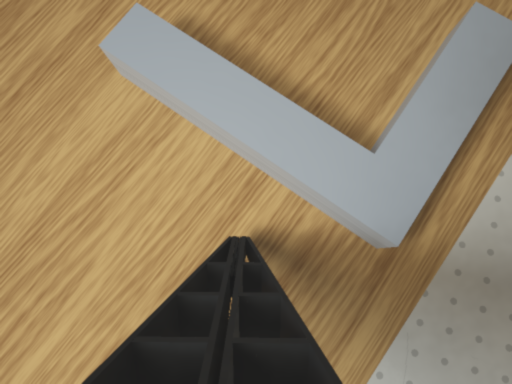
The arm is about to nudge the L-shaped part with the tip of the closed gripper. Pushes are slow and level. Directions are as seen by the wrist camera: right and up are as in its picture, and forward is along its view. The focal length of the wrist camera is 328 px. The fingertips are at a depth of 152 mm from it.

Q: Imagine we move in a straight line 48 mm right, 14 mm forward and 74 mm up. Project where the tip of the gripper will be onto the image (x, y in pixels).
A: (335, 95)

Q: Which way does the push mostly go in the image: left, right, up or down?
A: up

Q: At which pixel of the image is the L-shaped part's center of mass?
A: (323, 117)

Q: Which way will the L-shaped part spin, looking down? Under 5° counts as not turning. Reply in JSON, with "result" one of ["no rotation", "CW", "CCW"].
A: {"result": "no rotation"}

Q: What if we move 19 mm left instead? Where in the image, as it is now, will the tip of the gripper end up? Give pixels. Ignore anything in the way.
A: (199, 245)

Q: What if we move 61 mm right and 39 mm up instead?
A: (370, 160)
